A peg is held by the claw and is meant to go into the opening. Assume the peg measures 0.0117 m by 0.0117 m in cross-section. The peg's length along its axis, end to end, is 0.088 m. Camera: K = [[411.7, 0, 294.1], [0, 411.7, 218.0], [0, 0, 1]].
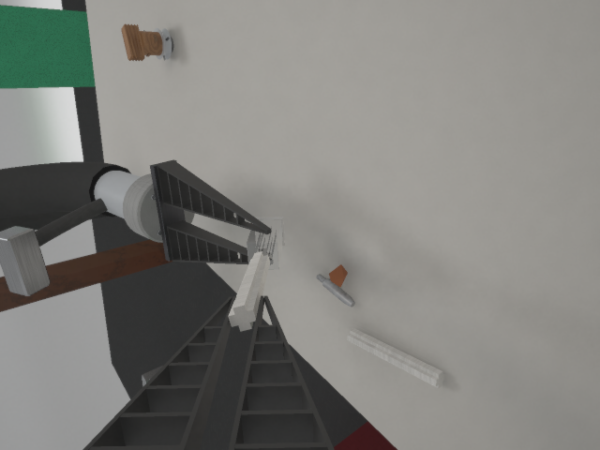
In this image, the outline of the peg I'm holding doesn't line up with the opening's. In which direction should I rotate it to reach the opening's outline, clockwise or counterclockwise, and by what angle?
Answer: Clockwise, 13°.
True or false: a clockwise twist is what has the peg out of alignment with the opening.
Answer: False
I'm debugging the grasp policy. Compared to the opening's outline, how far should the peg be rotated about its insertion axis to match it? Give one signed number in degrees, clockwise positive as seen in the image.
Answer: 13°
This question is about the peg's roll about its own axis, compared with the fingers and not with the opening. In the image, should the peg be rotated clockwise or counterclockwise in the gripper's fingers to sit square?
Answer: clockwise
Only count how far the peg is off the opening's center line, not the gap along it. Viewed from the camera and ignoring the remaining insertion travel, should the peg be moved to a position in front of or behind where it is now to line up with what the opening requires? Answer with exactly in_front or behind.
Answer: behind
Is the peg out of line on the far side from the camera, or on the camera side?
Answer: On the camera side, 3 mm.
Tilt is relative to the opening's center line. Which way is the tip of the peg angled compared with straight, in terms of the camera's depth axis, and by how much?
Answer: Away from the camera, 10°
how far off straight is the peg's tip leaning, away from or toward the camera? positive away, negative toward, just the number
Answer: +10°
